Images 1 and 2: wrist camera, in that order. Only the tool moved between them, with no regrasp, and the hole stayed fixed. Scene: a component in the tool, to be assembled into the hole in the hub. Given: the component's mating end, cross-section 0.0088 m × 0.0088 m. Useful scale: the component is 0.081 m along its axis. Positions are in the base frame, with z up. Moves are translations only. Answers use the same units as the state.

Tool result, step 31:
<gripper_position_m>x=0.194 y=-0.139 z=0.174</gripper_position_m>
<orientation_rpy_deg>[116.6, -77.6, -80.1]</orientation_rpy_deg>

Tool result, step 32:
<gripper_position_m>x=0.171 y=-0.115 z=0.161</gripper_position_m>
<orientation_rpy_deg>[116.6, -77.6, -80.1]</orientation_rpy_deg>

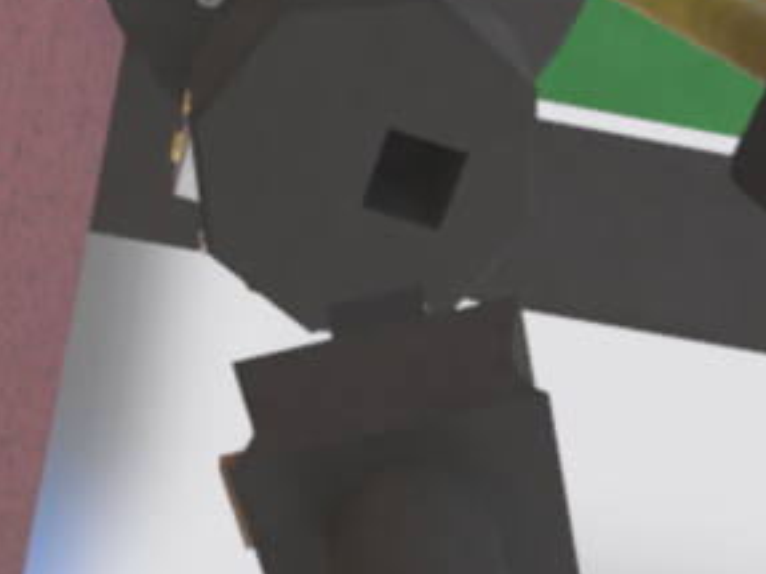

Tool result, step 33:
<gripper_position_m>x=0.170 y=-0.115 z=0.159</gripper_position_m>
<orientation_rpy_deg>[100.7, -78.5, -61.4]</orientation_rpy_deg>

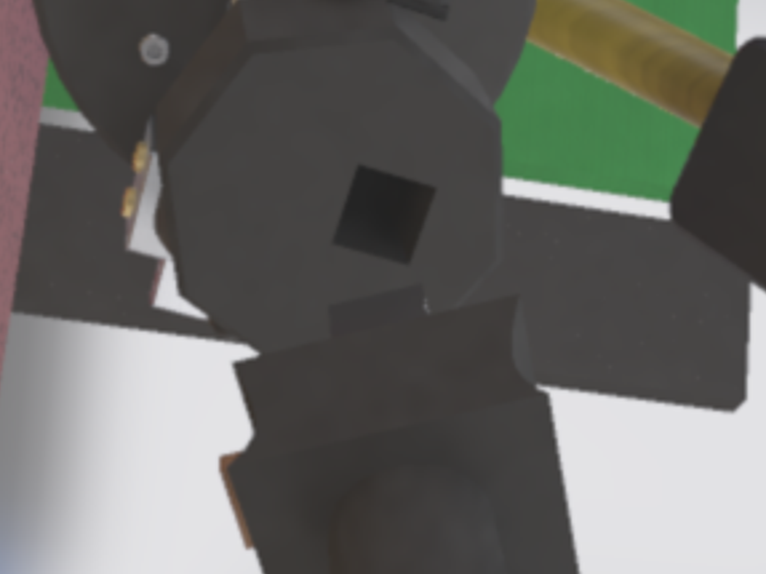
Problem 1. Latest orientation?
[100.7, -78.5, -61.4]

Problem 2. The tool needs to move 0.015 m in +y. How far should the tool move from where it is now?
x=0.000 y=0.015 z=0.000

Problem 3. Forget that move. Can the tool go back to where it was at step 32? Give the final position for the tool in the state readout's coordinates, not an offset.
x=0.171 y=-0.115 z=0.161
